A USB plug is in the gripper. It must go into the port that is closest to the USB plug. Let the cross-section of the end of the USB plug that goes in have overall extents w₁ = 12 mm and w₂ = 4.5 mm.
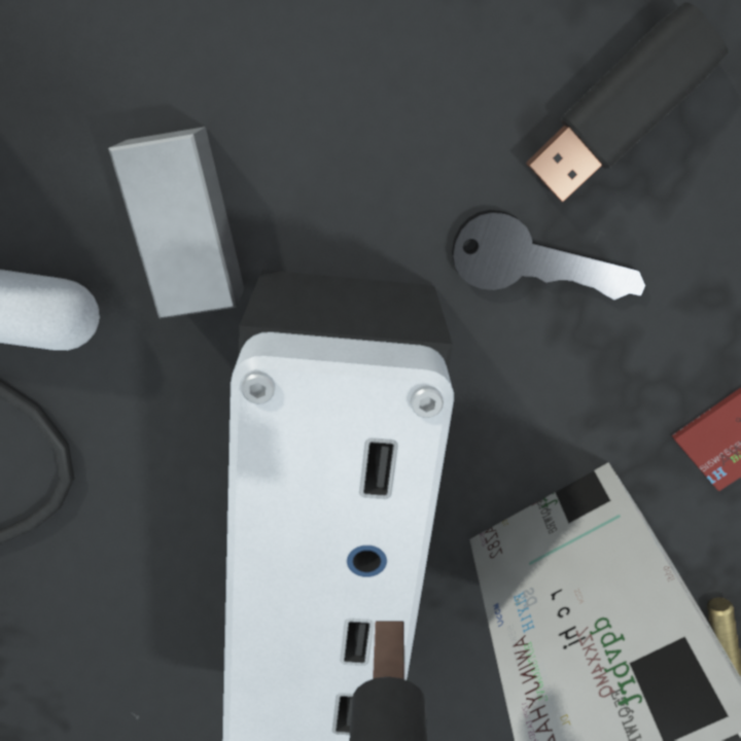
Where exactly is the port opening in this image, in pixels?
[378, 469]
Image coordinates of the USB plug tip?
[390, 647]
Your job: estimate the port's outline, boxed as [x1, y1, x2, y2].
[363, 441, 394, 495]
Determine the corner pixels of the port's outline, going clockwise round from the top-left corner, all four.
[369, 441], [394, 443], [387, 495], [363, 494]
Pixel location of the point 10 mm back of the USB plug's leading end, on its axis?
[389, 702]
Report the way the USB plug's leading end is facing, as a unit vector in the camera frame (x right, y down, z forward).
[0.04, -0.44, 0.89]
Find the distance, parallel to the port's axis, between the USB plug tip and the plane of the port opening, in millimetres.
39.1 mm
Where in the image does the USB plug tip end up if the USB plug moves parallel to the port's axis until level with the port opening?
[382, 501]
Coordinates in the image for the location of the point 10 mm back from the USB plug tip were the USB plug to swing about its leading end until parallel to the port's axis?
[393, 701]
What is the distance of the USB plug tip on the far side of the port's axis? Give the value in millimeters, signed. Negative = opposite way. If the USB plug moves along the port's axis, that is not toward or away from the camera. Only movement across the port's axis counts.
7.8
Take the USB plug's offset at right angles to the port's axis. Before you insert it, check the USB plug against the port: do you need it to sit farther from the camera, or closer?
Closer
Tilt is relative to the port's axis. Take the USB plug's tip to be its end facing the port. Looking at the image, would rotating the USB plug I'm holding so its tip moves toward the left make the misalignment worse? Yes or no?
No
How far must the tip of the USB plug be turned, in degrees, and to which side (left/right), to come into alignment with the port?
3 degrees, left
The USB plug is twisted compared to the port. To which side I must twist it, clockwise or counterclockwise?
Clockwise
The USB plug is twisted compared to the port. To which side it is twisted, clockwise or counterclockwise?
Counterclockwise
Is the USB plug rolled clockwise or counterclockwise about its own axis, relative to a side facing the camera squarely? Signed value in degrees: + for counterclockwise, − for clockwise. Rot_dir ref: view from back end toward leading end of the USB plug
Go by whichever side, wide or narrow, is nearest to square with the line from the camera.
2
